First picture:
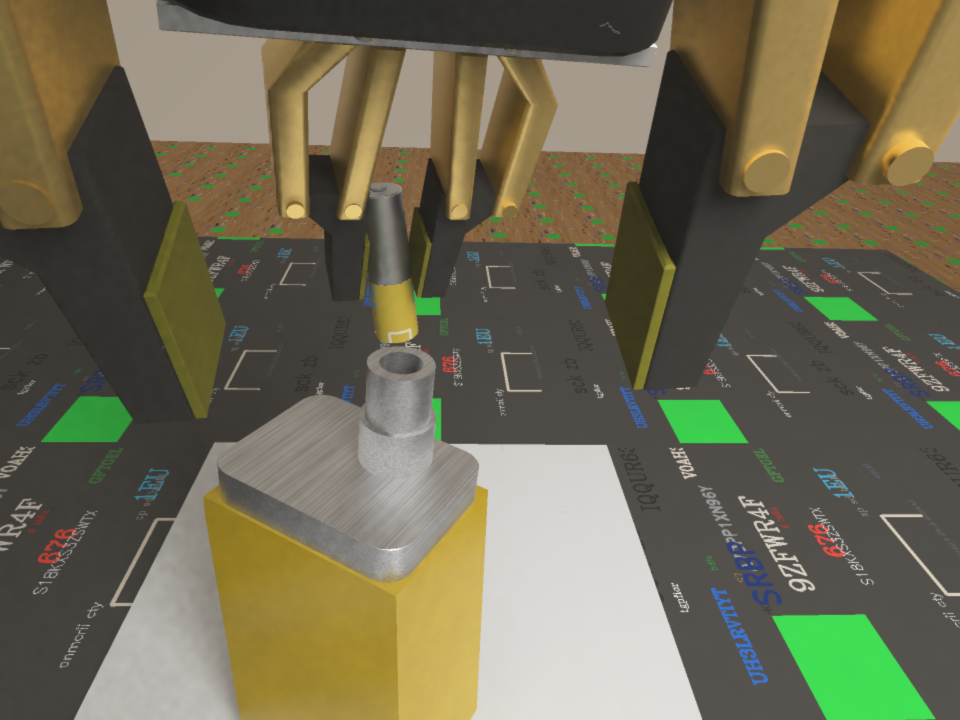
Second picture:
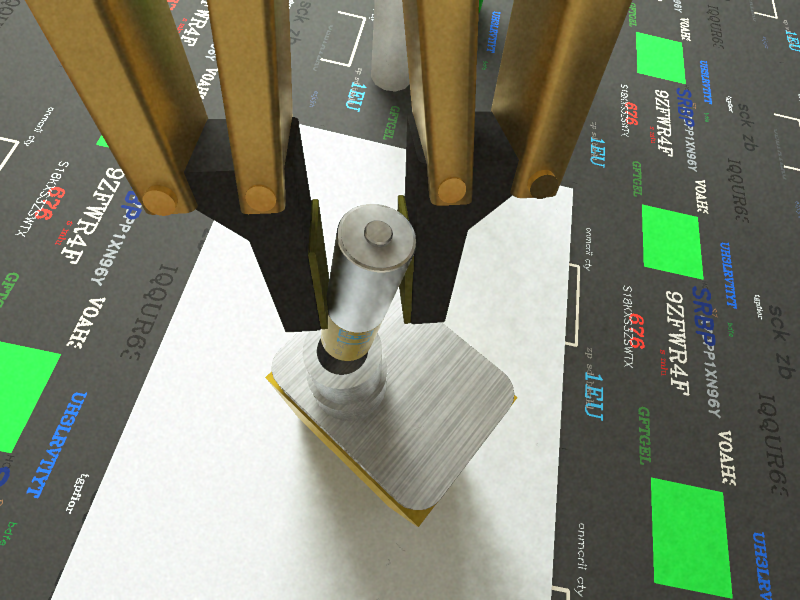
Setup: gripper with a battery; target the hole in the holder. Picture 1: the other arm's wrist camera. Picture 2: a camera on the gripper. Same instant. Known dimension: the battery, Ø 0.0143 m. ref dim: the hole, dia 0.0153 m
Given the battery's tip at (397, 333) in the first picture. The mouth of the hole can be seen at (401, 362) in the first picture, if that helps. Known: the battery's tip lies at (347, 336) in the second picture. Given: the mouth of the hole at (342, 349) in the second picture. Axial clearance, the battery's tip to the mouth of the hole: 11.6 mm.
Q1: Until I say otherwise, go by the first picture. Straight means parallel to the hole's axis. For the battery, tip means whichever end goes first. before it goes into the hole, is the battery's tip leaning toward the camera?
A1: no
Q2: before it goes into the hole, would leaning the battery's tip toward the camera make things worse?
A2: no
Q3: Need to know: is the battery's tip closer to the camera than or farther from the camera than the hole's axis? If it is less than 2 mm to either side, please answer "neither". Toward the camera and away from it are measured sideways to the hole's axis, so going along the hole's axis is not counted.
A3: neither
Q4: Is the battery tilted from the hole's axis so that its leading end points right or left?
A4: Right
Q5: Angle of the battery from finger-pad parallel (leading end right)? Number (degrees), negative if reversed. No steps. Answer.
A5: 10
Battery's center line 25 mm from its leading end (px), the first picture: (388, 265)
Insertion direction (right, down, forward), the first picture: [-0.11, 0.87, 0.49]
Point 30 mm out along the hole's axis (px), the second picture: (333, 308)
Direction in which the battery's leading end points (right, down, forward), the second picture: [-0.21, 0.43, 0.88]
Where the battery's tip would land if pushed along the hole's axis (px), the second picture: (349, 350)
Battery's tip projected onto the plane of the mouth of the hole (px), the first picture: (395, 363)
